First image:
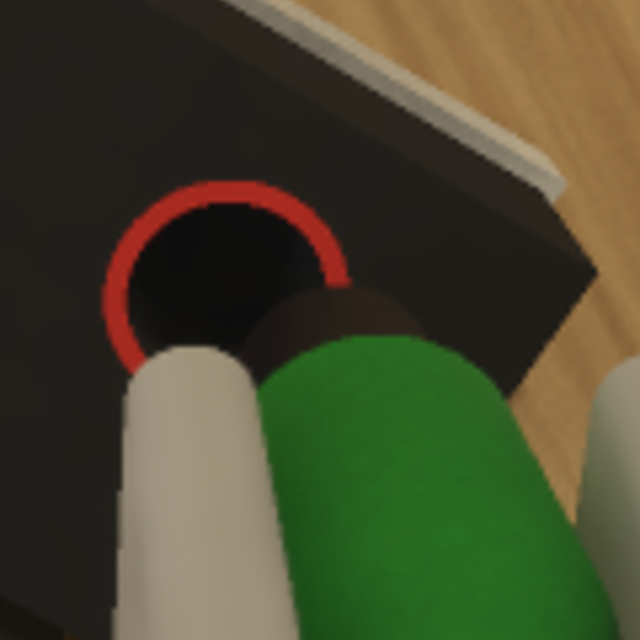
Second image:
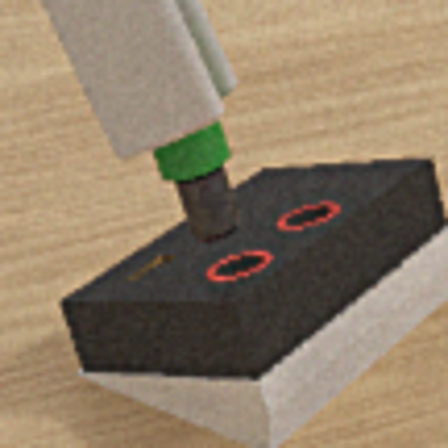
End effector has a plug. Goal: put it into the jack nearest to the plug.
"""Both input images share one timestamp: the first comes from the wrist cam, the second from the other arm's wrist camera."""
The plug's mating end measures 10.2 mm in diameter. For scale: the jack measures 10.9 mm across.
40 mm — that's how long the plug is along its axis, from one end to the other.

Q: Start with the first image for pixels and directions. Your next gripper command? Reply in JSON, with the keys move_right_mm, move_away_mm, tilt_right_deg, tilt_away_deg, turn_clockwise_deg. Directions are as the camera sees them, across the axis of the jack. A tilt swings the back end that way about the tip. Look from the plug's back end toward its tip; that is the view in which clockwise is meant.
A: {"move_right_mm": -4.0, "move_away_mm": -2.4, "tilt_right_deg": 0, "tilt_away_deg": -2, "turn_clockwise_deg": 0}
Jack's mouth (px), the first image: (226, 298)
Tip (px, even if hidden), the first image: (329, 368)
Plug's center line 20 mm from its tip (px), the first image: (391, 531)
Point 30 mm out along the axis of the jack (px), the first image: (284, 508)
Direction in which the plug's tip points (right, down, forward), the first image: [-0.01, -0.39, 0.92]
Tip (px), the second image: (219, 234)
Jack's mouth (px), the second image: (239, 265)
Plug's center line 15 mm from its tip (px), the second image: (194, 161)
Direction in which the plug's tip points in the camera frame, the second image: [0.31, 0.86, 0.41]
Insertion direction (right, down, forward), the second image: [0.27, 0.88, 0.40]
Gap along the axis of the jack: 8.6 mm
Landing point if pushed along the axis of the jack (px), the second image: (231, 275)
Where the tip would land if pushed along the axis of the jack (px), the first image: (310, 315)
